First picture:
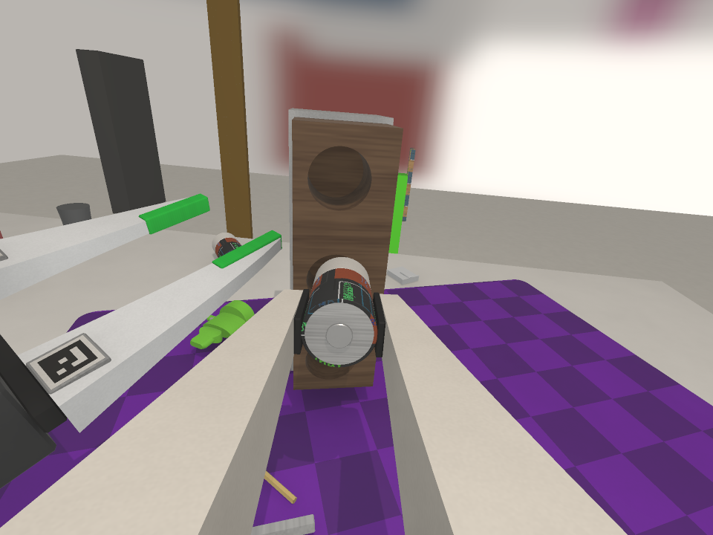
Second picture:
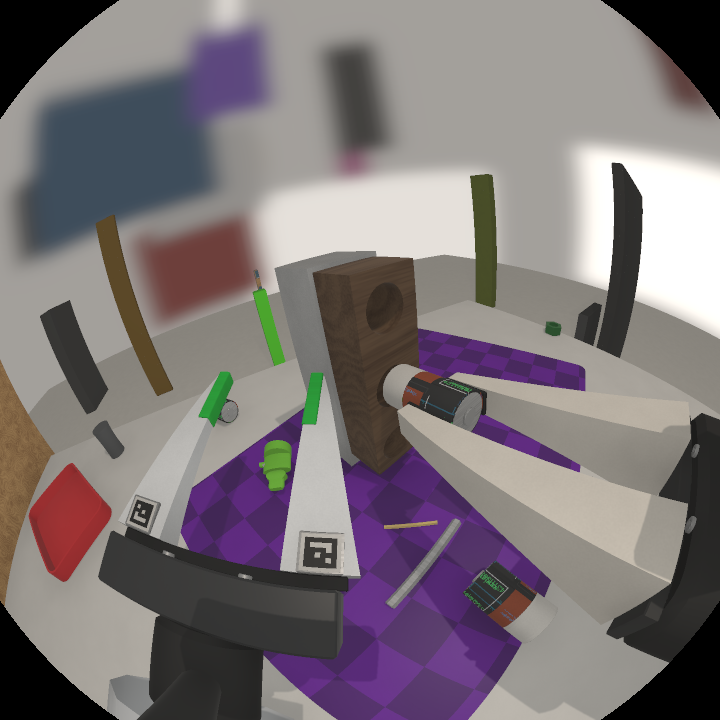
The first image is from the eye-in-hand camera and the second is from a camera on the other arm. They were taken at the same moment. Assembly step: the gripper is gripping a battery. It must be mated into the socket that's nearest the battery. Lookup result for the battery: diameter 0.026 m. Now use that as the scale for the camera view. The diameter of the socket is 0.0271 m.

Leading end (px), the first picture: x=342, y=283
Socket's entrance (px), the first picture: x=334, y=280
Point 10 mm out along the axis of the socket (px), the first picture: x=336, y=290
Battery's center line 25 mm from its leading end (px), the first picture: x=340, y=304
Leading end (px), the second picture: x=399, y=385
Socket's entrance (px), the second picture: x=393, y=386
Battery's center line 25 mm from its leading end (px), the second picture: x=430, y=399
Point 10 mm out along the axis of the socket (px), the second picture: x=406, y=392
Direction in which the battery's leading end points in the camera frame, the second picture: [-0.54, -0.23, 0.81]
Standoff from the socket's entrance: 2 mm
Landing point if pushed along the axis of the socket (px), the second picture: x=396, y=383
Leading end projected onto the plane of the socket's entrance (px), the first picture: x=341, y=280
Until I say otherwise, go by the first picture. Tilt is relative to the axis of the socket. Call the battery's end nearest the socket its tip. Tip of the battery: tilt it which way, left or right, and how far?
5° to the left
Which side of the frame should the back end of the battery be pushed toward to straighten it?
Right
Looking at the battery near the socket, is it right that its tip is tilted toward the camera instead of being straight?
No
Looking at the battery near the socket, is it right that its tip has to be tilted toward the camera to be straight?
Yes
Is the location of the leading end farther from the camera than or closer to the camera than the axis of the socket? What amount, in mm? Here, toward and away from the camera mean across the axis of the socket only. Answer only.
1 mm farther
